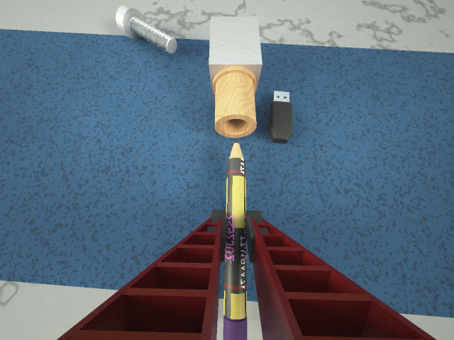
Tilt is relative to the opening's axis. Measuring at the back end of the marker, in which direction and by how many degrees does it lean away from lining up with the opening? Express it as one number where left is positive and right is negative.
+2°
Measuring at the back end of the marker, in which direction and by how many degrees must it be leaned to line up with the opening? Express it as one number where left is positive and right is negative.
-2°
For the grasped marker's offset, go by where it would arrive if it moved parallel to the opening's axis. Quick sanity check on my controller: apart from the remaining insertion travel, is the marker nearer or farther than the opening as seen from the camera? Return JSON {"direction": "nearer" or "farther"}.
{"direction": "farther"}
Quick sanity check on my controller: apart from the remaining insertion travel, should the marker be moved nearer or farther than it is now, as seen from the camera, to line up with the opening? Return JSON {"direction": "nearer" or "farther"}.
{"direction": "nearer"}
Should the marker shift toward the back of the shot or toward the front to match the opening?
Toward the front
